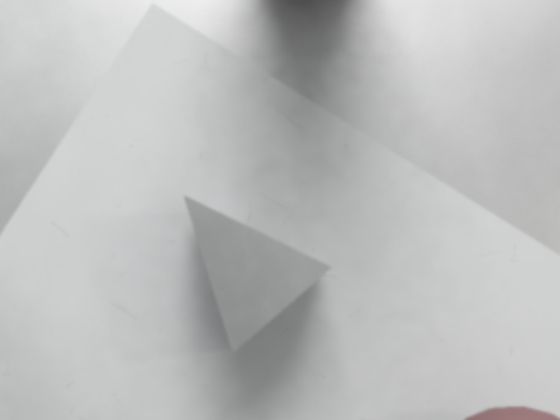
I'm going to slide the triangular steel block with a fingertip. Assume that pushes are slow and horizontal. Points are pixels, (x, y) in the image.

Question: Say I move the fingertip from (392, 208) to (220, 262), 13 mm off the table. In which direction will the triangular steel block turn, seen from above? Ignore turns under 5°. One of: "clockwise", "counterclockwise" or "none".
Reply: counterclockwise
